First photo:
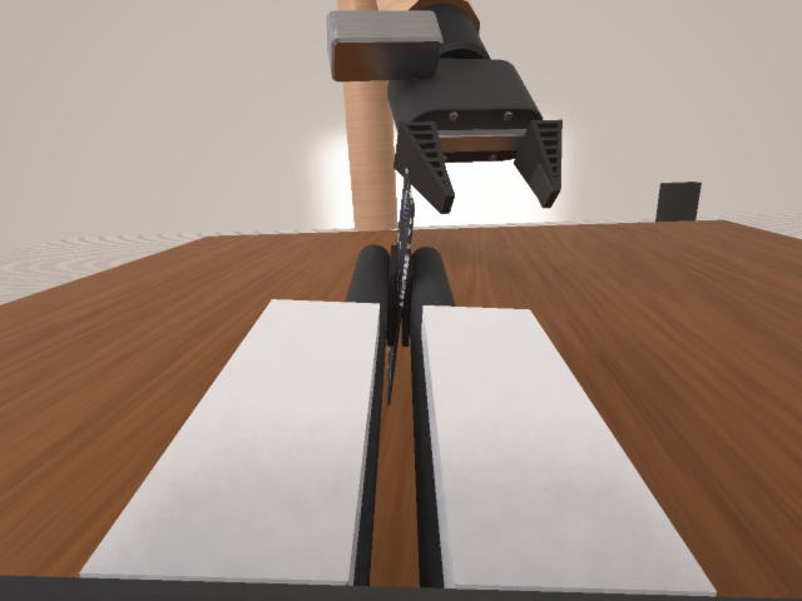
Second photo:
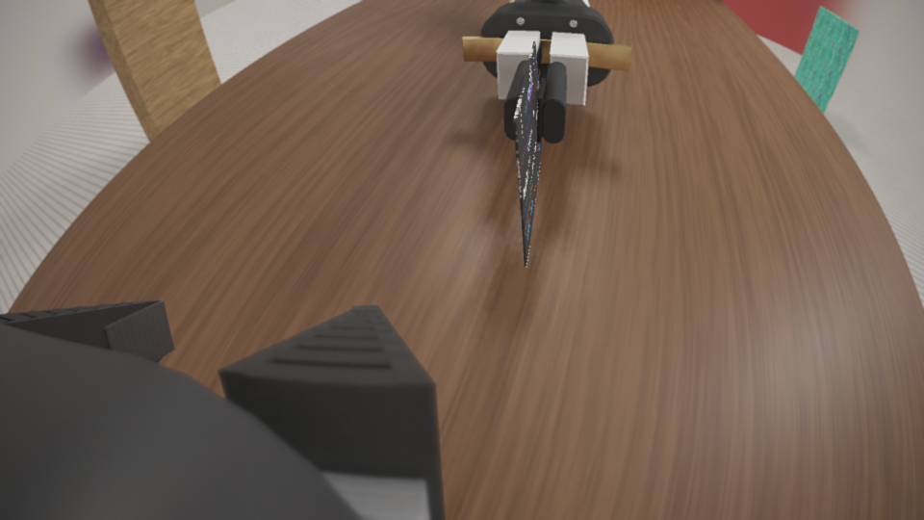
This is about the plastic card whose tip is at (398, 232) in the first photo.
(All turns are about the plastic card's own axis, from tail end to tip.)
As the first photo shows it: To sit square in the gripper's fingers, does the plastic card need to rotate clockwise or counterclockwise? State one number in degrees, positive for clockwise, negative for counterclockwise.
-4.2
